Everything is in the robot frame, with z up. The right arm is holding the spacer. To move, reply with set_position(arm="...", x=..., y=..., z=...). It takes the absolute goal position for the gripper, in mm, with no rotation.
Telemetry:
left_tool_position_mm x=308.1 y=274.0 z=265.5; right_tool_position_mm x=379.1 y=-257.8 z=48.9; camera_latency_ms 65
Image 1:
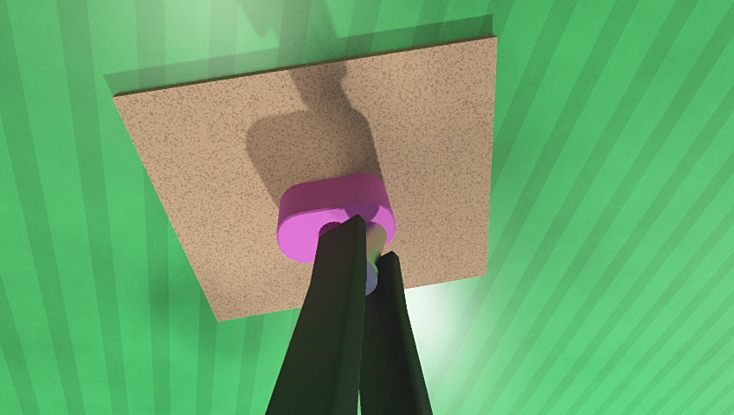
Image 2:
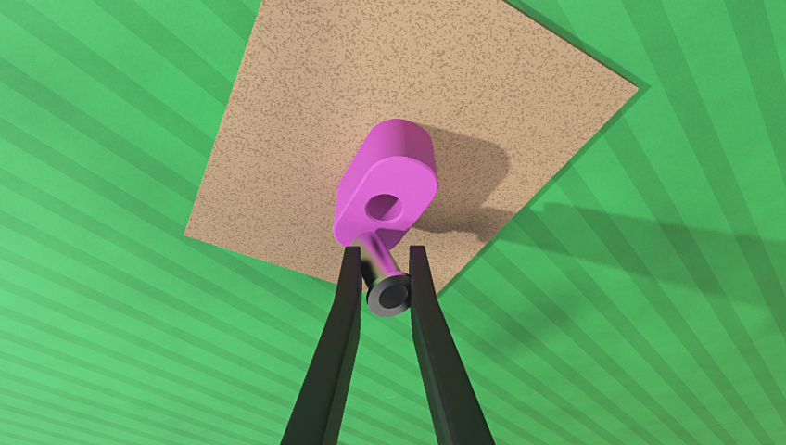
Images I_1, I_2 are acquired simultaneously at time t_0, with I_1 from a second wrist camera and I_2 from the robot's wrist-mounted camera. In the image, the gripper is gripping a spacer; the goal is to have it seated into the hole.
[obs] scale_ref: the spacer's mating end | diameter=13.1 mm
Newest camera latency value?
65 ms

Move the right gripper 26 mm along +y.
set_position(arm="right", x=379.1, y=-231.8, z=48.9)

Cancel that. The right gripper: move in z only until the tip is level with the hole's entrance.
set_position(arm="right", x=379.1, y=-257.8, z=43.5)
